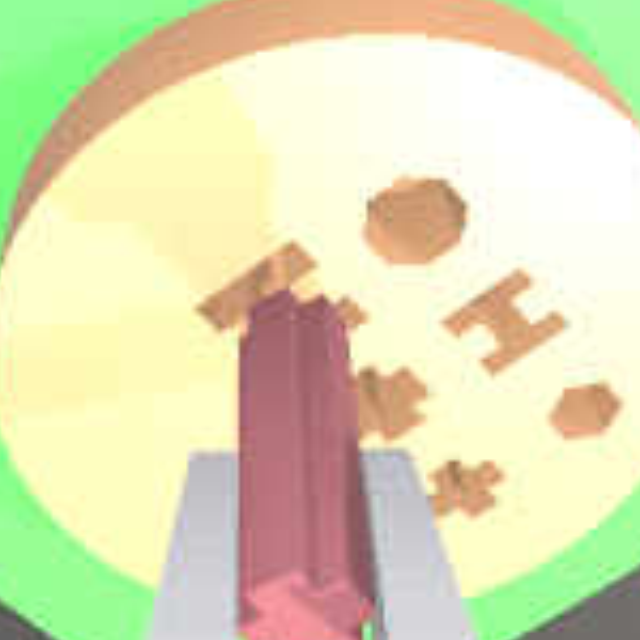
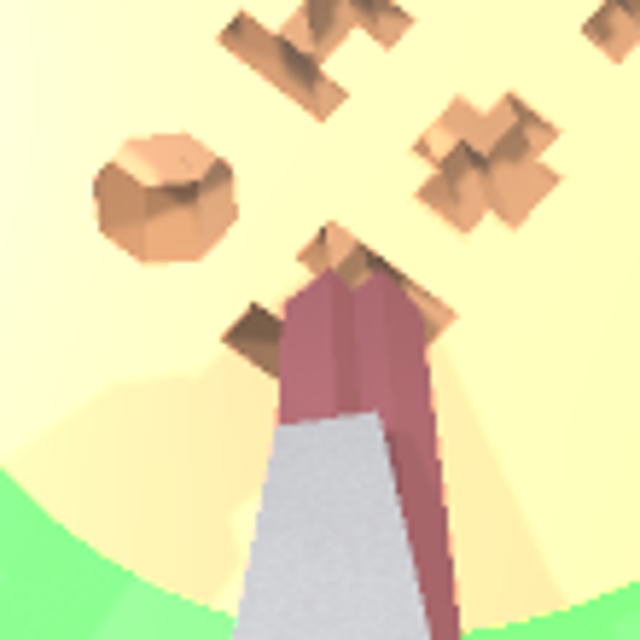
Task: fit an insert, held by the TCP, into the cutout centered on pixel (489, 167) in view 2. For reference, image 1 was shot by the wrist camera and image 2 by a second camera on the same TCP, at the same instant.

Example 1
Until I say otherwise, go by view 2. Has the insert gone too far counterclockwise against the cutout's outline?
No
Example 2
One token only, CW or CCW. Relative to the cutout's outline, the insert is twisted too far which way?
CW
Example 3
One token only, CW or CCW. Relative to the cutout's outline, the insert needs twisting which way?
CCW
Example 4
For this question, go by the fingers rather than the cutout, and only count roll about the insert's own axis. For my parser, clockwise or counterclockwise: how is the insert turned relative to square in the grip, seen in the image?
counterclockwise
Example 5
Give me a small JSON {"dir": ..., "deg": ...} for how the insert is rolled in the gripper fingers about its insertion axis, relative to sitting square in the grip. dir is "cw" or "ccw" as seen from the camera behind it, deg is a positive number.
{"dir": "ccw", "deg": 32}
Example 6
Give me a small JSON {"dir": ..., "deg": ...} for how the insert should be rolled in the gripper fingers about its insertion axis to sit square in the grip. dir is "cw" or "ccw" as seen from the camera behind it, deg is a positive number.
{"dir": "cw", "deg": 32}
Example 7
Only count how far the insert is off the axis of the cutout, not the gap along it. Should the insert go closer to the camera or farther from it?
Closer
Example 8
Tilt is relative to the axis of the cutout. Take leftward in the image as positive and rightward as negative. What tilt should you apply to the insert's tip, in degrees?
5°
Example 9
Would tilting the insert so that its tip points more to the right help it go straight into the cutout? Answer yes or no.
no
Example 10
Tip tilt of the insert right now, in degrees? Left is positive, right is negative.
-5°
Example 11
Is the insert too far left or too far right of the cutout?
left
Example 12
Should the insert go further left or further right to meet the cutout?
right
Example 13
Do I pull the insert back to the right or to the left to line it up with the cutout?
right
